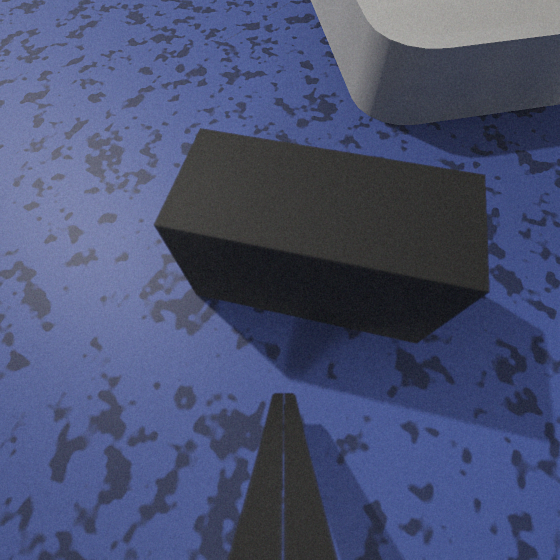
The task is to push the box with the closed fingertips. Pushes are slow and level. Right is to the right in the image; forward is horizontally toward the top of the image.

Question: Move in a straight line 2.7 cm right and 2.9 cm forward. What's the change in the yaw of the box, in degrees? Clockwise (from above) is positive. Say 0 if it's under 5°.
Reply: -17
